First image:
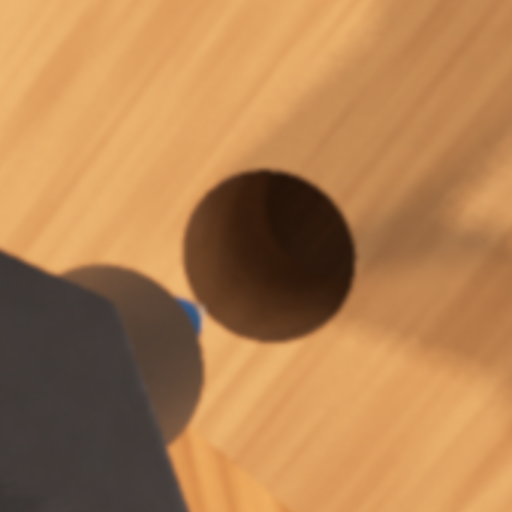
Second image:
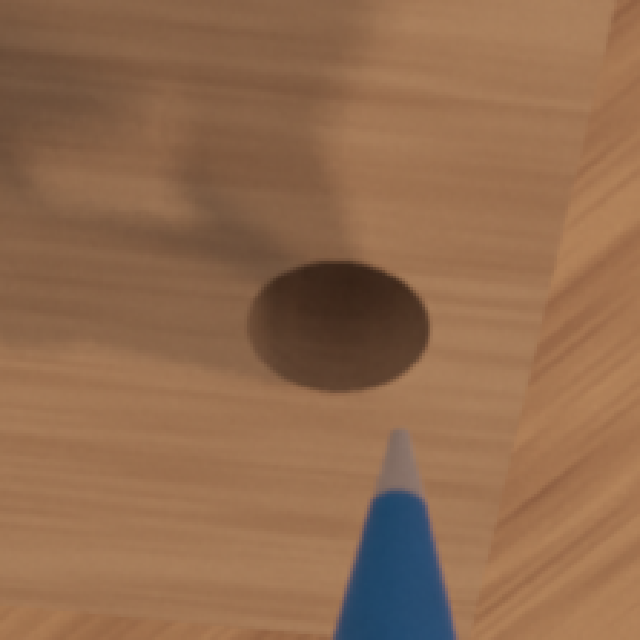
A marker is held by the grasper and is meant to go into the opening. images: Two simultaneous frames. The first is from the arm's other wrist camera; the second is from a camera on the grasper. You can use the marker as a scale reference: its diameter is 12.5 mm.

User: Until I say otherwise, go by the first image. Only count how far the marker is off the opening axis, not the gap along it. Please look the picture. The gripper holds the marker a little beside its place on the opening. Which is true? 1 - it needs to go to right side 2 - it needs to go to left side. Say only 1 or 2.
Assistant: 1
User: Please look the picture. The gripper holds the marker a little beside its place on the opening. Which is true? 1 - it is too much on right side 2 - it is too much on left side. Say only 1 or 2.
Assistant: 2
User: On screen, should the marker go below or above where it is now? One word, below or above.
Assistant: above
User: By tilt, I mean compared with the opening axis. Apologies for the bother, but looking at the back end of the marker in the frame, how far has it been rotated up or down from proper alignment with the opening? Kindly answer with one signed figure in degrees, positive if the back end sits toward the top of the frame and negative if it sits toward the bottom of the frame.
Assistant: +2°
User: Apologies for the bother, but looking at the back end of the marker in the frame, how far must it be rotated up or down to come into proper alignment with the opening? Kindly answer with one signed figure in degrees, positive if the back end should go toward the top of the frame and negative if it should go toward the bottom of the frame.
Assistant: -2°
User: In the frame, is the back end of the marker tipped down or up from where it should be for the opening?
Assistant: up
